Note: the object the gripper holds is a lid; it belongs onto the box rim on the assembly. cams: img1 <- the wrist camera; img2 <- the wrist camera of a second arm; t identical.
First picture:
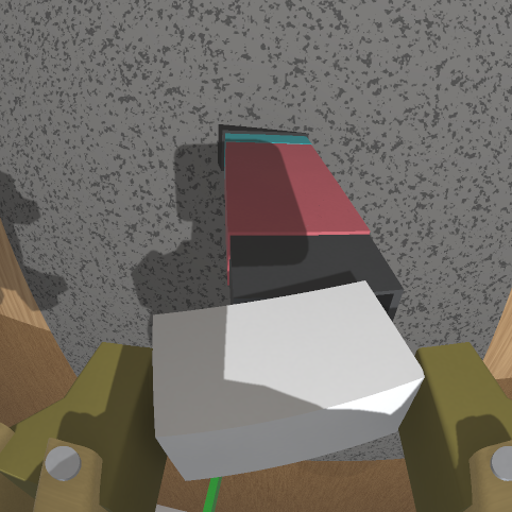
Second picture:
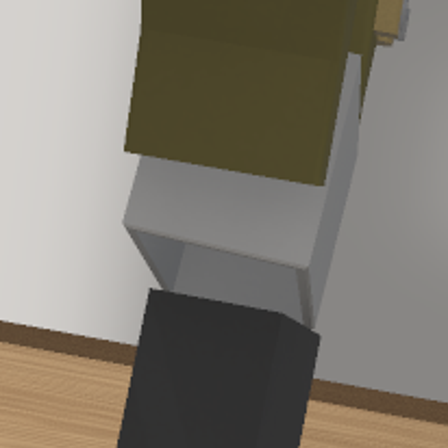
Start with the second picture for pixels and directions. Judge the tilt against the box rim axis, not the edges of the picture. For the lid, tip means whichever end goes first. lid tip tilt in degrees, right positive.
-3

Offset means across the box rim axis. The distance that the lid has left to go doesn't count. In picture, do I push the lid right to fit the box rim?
Yes

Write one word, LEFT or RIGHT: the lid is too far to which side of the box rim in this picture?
LEFT

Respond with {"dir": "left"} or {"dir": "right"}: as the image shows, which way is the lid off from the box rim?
{"dir": "left"}

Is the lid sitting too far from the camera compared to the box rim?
No

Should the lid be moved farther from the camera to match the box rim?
Yes

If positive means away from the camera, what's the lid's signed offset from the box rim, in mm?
-10.7 mm

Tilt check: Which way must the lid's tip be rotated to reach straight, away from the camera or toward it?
The tip must be rotated 6° away from the camera.

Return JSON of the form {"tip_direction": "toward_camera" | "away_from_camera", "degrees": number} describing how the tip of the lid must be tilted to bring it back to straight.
{"tip_direction": "away_from_camera", "degrees": 6}

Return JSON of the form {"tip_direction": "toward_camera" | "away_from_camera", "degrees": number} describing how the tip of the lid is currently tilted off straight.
{"tip_direction": "toward_camera", "degrees": 6}
